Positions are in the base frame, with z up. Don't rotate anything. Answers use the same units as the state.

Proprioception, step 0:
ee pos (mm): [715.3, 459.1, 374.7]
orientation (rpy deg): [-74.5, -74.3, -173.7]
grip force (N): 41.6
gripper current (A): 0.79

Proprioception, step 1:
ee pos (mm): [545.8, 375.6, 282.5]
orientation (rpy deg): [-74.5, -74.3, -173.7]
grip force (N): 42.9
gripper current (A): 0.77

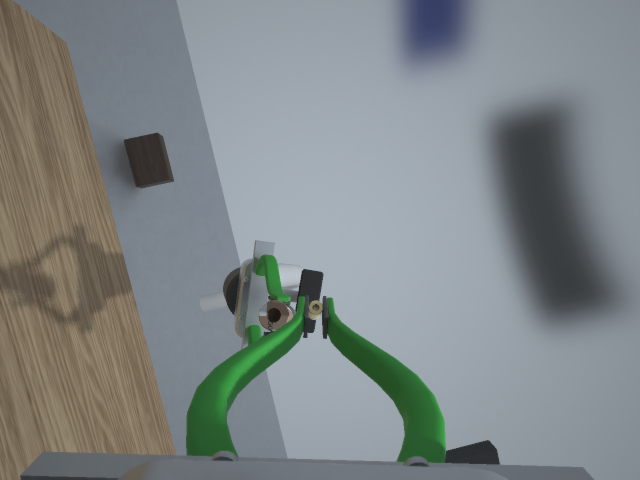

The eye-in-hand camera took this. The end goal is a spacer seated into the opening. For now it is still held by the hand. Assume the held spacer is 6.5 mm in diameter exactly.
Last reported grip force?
42.9 N
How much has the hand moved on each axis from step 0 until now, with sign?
[-169.5, -83.5, -92.2]
